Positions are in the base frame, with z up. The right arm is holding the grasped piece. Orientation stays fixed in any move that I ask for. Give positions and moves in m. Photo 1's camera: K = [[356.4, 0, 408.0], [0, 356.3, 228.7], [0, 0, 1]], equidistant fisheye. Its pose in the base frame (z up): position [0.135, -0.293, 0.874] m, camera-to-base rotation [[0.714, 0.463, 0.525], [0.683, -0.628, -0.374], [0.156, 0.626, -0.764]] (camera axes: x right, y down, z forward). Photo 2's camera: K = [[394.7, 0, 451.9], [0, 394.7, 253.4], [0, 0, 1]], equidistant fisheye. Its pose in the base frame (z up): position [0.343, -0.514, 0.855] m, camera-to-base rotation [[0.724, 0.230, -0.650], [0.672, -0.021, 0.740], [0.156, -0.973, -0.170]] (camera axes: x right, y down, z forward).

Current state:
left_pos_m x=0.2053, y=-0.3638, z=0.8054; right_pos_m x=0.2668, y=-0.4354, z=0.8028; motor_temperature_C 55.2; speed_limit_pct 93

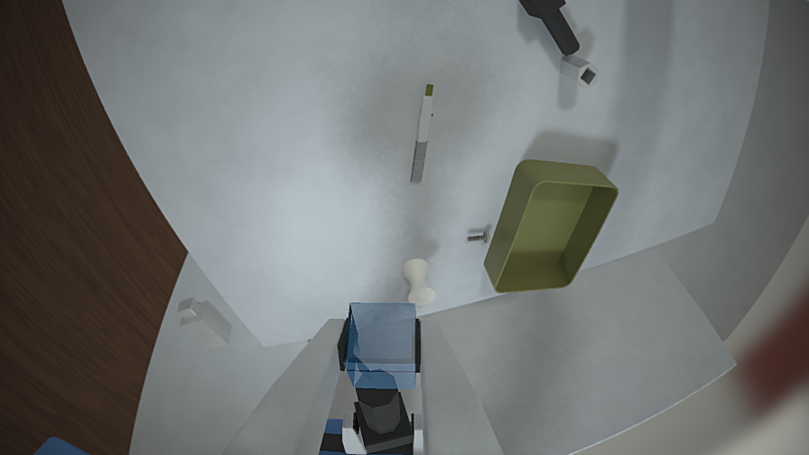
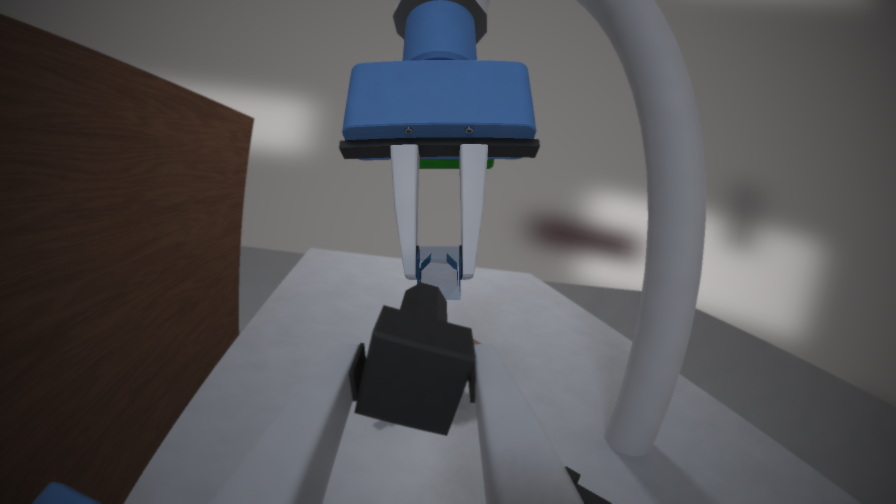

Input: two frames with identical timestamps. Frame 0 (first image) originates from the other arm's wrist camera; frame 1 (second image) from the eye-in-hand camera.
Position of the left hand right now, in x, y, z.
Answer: x=0.2053, y=-0.3638, z=0.8054
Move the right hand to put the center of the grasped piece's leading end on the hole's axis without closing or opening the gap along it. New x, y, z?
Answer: x=0.2709, y=-0.4314, z=0.8037
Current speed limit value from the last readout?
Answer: 93%
